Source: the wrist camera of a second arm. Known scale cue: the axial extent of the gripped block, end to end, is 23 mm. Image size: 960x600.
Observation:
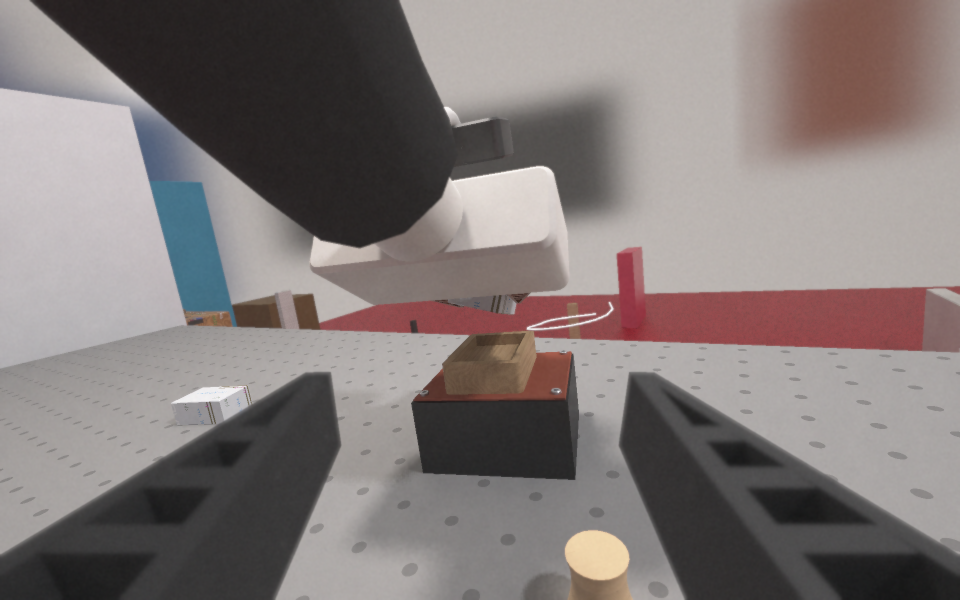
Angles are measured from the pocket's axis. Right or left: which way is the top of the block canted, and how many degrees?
Right, 19 degrees

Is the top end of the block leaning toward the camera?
No

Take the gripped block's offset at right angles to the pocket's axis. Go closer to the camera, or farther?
Closer.

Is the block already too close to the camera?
No

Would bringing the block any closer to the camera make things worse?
No

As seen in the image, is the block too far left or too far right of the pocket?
Too far left
